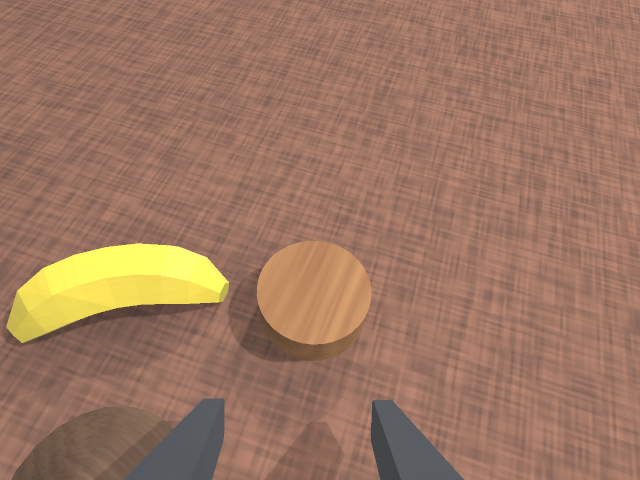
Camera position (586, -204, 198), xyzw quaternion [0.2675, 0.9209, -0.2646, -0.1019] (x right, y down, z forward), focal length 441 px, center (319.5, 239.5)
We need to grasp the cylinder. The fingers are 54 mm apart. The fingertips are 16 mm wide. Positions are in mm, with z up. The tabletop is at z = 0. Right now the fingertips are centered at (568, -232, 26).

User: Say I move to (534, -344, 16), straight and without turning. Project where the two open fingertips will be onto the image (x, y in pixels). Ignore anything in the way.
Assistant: (188, 190) and (292, 193)

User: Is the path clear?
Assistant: No
